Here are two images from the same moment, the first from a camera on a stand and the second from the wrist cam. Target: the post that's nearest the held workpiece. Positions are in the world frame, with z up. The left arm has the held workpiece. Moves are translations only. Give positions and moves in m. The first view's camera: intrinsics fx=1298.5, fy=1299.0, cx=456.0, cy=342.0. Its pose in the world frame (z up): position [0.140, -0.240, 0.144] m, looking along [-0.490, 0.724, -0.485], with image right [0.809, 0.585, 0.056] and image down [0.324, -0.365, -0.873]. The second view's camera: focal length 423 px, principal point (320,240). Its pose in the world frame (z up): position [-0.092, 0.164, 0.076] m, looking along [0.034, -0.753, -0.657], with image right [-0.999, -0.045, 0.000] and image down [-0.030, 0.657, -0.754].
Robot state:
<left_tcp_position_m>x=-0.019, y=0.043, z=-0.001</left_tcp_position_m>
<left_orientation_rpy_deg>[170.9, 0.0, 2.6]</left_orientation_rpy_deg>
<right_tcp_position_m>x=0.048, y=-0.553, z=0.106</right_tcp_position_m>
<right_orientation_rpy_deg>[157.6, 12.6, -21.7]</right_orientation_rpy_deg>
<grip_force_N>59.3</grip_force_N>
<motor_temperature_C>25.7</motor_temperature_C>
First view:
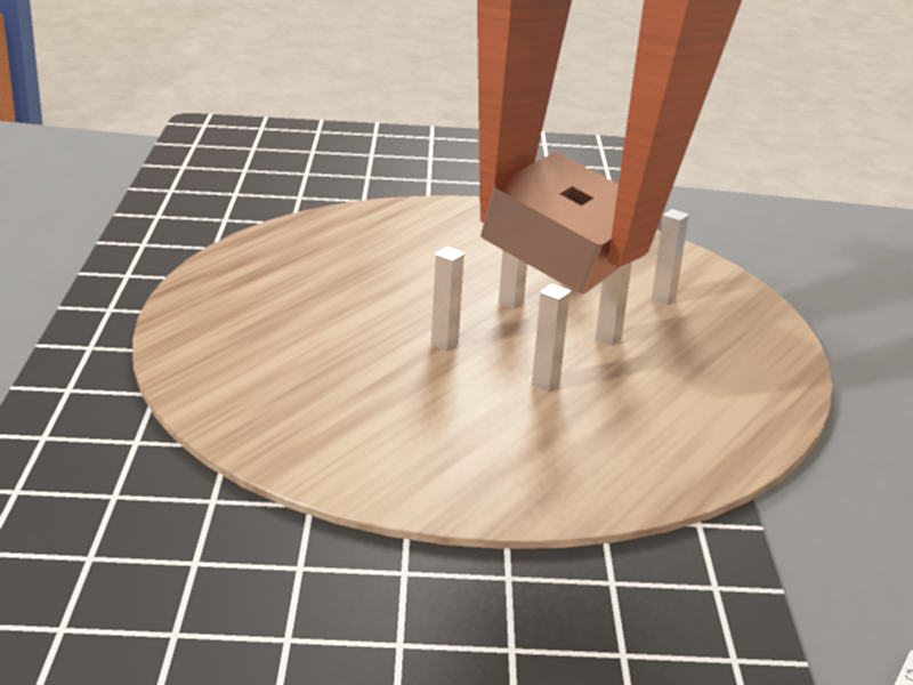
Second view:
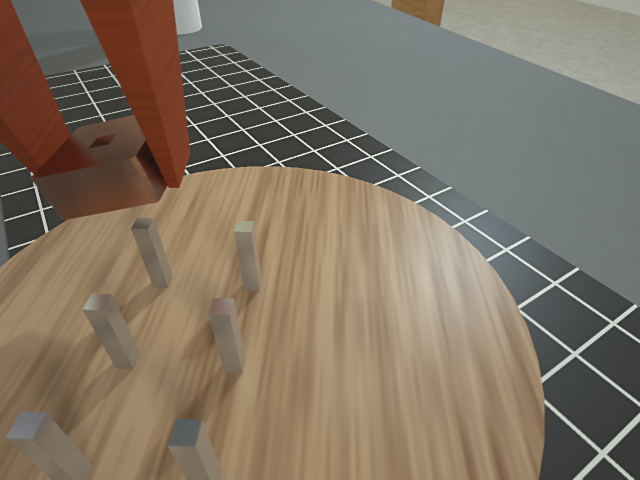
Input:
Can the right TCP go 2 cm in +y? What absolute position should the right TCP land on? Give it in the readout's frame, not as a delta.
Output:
x=0.048, y=-0.533, z=0.106

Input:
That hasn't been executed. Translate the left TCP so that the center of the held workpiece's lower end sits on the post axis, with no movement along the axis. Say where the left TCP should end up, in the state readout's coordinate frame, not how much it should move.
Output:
x=-0.021, y=0.046, z=-0.001
